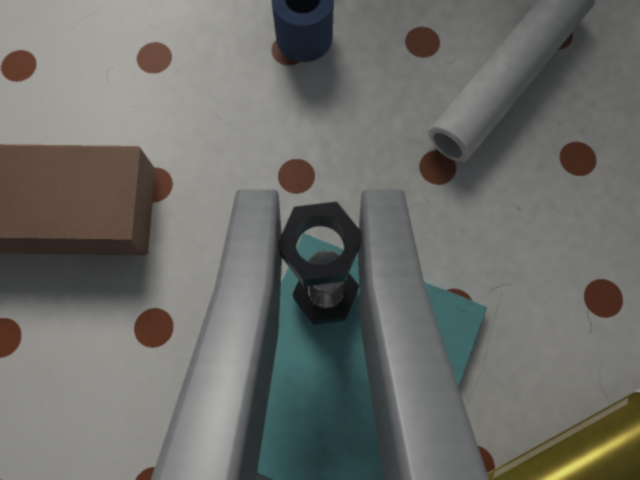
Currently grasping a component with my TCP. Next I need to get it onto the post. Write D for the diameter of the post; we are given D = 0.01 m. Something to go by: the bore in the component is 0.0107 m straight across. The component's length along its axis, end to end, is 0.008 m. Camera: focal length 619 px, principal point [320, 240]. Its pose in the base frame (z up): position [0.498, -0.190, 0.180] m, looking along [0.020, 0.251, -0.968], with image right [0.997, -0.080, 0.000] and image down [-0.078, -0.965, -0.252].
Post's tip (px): [326, 270]
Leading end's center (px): [320, 249]
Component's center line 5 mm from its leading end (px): [320, 243]
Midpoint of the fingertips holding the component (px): [320, 220]
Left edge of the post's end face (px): [306, 270]
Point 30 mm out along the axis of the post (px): [328, 237]
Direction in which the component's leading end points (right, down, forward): [0.00, 0.25, 0.97]
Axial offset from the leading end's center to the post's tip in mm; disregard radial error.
Unclear from nearly end-on: roughly 3 to 18 mm. A side view would settle it.
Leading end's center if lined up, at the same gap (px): [327, 264]
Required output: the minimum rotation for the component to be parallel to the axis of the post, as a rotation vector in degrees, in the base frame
[0, 0, 0]
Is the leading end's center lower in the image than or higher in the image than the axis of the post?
Higher
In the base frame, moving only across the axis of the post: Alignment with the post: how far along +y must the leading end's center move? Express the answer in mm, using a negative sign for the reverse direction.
-3.7
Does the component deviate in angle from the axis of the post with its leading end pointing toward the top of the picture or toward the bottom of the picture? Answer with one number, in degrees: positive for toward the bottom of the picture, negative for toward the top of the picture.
0
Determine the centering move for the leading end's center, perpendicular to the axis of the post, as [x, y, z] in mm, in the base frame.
[1.3, -3.7, 0.0]
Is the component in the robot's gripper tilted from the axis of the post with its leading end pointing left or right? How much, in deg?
0°
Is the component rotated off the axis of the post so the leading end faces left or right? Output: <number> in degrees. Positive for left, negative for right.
0
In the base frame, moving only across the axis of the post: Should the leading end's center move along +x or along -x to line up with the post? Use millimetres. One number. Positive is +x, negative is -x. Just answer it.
1.3
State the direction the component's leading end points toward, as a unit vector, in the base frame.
[0.00, 0.00, -1.00]
